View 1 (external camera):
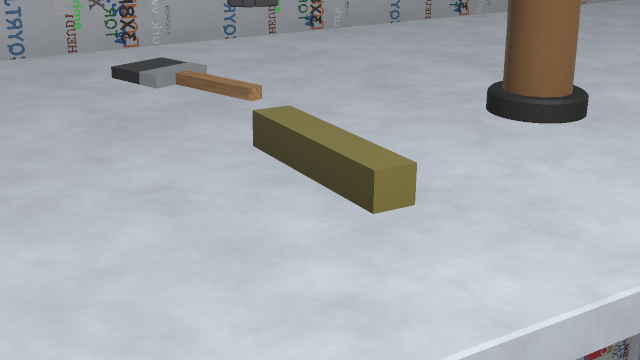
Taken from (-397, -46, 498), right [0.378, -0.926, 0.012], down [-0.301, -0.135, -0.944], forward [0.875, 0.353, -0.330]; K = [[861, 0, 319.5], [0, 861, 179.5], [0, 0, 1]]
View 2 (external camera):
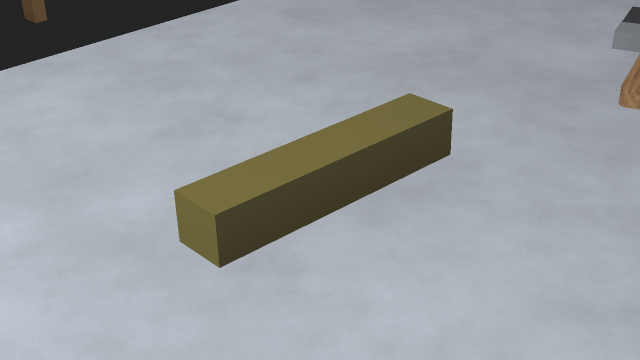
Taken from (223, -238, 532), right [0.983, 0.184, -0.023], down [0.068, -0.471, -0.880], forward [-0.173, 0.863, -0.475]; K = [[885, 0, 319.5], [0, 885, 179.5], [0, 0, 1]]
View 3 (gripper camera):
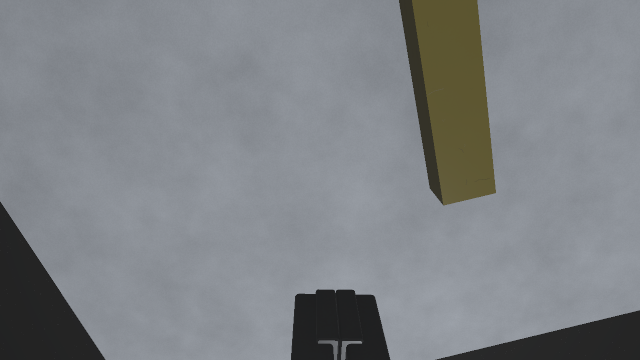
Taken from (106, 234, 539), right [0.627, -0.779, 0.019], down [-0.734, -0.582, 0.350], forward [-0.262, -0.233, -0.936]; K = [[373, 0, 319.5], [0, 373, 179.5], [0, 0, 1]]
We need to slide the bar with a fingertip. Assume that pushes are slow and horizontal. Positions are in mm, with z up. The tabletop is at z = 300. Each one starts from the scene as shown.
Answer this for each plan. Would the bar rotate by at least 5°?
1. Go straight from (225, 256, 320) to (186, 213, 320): No.
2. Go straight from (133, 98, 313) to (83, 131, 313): Yes.
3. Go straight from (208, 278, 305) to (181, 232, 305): No.
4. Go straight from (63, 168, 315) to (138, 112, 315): Yes.
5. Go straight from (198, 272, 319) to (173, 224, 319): No.
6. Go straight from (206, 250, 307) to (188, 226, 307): No.
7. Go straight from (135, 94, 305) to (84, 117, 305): Yes.
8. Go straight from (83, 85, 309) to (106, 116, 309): No.
